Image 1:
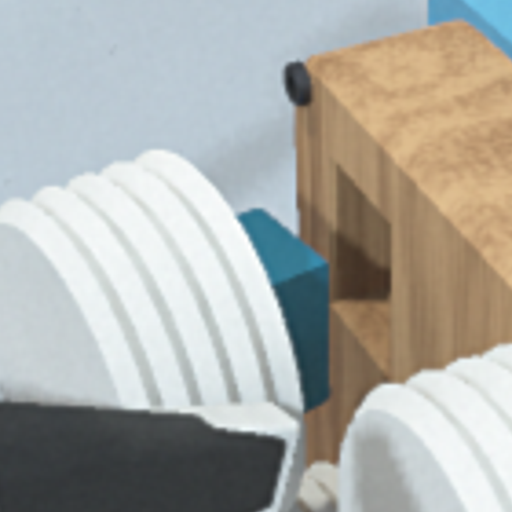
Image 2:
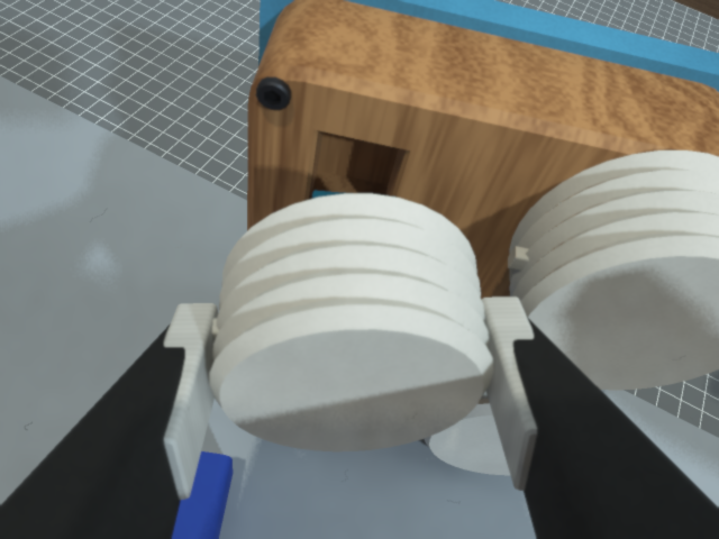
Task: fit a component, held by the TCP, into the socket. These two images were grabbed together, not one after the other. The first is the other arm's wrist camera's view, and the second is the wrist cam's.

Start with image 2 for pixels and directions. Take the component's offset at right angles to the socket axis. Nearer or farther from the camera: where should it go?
nearer

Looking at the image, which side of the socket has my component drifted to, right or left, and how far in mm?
Right, 0.9 mm

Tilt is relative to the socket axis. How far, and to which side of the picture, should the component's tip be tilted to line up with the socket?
9° to the right

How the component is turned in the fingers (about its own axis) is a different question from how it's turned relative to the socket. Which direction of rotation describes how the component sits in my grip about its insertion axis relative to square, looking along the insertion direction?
Clockwise

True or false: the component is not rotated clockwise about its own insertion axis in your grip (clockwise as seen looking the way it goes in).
False

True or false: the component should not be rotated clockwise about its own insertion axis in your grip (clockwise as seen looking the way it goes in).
True
